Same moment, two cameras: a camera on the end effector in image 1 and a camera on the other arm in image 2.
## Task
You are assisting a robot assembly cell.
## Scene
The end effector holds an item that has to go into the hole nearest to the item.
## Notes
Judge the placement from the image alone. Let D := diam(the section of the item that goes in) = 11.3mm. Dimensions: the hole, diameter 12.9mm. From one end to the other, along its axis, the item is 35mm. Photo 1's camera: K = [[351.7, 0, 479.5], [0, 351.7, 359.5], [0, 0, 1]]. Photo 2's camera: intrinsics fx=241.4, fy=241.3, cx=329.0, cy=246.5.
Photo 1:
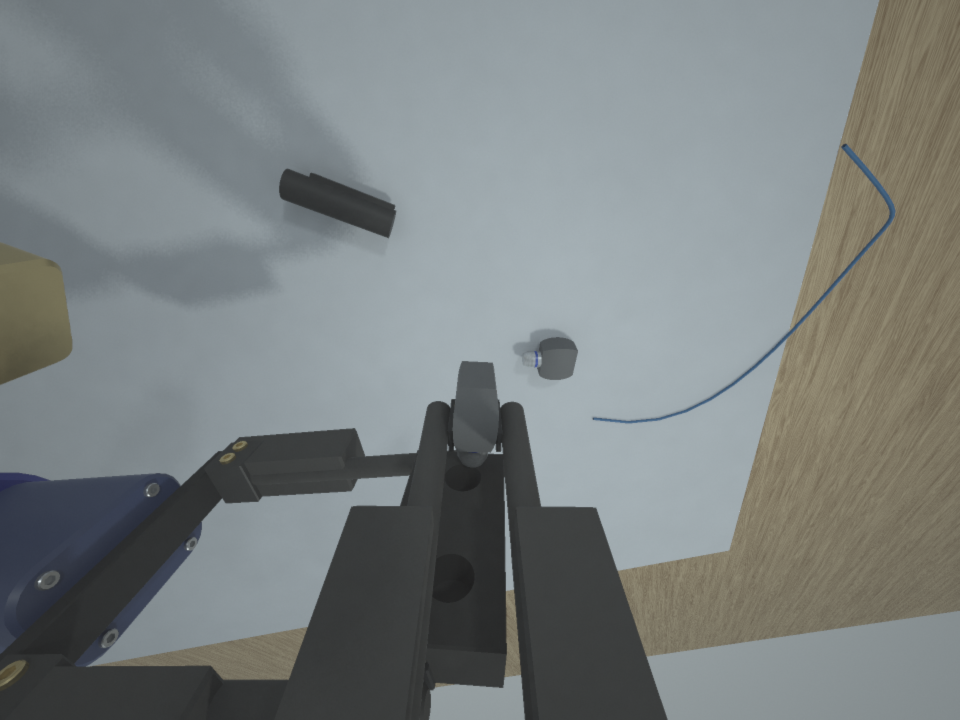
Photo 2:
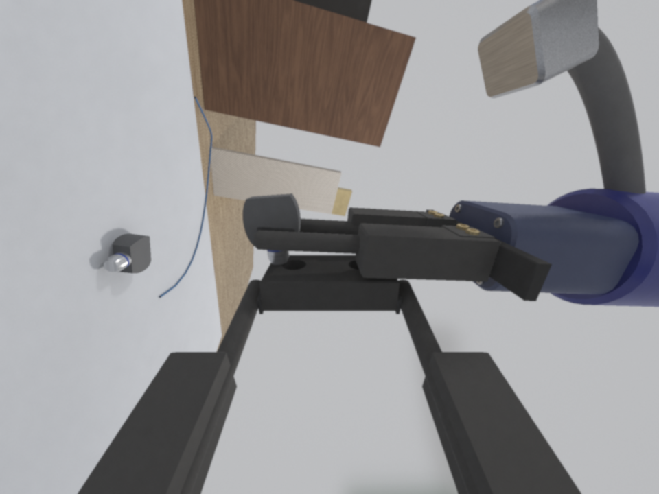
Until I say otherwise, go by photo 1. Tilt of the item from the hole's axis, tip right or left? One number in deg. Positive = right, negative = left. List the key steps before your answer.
Tip at [472, 459]
30 mm back along its center line: [476, 388]
If it were straight, that would be at [473, 391]
The difference has a component of 3.6 px right
At about 2.95 px/mm, that's 3.6 / 2.95 = 1.2 mm
Its tail end leans asin(1.2 / 30) = 2° that way, so its tip points left
=> -2
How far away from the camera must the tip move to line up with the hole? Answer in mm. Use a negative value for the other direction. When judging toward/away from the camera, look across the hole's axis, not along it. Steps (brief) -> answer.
Photo 1: tip at [472, 459], hole at [462, 477]
Photo 2: tip at [279, 261], hole at [294, 264]
Let g be the gap along the axis, d the offset away from photo 1's camera, and s the offset to the right in photo 1
s ≈ 3.3 mm
In photo 1 it looks 6.0 mm out along the axis: 0.71 g + 0.7 d - 0.01 s = 6.0
In photo 2 it looks -7.9 mm across the axis (right is positive): -1.0 d + 0.08 s = -7.9
Solving: g = 0.4 mm, d = 8.2 mm
=> -8.2
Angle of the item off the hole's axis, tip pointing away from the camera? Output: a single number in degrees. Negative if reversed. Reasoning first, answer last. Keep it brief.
Tip at [472, 459]
30 mm back along its center line: [476, 388]
If it were straight, that would be at [473, 391]
The difference has a component of 2.9 px farther from the camera
At about 1.53 px/mm, that's 2.9 / 1.53 = 1.9 mm
Its tail end leans asin(1.9 / 30) = 4° that way, so its tip points closer to the camera
=> -4
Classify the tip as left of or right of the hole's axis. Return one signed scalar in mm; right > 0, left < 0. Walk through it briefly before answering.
Tip at [472, 459], hole at [462, 477]
Gap along the axis ≈ 0.5 mm
Pushed straight in, it lands at [472, 460]
Its miss has a component of 9.1 px right
Scale that way ≈ 2.75 px/mm
Offset = 9.1 / 2.75 = 3.3 mm
=> 3.3
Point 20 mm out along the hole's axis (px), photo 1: [462, 431]
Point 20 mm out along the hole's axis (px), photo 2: [292, 228]
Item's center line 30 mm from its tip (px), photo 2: [271, 207]
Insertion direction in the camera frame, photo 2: [0.00, 0.94, 0.35]
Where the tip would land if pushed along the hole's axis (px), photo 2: [279, 262]
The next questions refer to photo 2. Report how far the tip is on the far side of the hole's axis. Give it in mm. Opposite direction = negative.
4.2
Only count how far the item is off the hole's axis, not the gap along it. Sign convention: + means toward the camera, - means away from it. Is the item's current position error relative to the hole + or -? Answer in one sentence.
The error is -.
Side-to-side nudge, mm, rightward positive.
7.7 mm
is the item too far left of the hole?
yes
